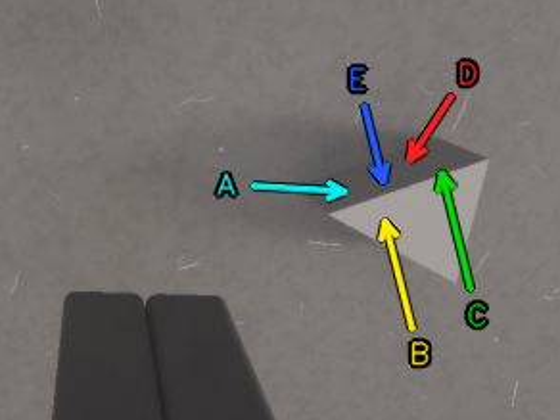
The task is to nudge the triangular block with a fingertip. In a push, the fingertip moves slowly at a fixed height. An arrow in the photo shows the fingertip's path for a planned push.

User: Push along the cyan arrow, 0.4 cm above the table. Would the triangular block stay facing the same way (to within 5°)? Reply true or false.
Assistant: true

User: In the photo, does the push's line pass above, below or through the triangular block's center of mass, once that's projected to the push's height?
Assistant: Through it

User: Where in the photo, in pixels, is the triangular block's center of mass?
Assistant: [401, 204]

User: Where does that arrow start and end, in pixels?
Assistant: From [253, 185] to [344, 191]
